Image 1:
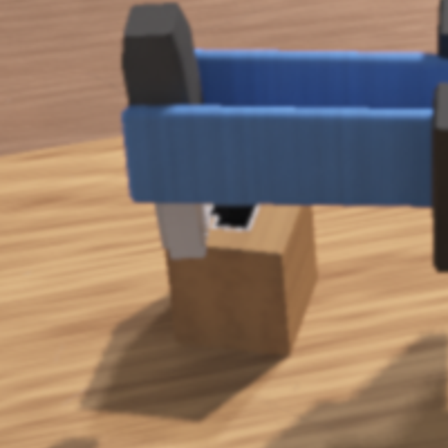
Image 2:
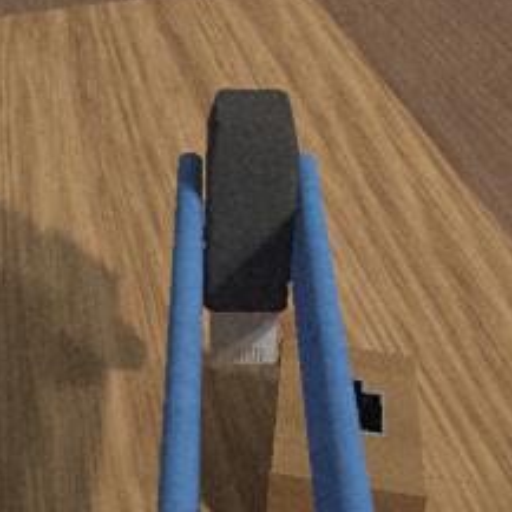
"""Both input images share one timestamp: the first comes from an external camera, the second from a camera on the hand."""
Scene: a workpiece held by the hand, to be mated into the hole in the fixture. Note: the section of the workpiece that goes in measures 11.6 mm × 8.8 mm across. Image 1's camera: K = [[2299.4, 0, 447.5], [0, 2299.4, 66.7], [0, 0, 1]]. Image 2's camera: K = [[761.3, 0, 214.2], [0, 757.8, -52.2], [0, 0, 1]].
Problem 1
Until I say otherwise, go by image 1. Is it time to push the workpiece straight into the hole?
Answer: No. Tilt the workpiece's top 3 deg right, pivoting on its tip. Roll it 9 deg clockwise, as seen from its top. Shift the workpiece 10.1 mm right and 17.3 mm farther from the camera. Then slide it straight in.
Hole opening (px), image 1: (238, 210)
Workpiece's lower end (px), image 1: (191, 241)
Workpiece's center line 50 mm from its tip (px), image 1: (153, 29)
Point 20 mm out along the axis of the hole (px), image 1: (230, 132)
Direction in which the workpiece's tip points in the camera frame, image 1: [0.08, 0.84, 0.54]
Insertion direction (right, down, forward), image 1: [0.03, 0.83, 0.56]
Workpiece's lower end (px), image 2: (240, 347)
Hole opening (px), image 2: (347, 408)
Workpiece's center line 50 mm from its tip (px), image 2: (252, 118)
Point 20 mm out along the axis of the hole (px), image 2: (357, 332)
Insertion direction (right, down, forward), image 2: [0.00, 0.90, 0.44]
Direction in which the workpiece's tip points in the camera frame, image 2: [-0.02, 0.92, 0.39]
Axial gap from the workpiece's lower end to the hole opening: 6.9 mm
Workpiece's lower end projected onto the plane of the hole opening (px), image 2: (240, 372)
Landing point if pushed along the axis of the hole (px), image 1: (194, 267)
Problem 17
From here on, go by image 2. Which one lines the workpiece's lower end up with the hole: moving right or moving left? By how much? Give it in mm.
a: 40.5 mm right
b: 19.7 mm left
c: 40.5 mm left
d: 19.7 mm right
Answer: d
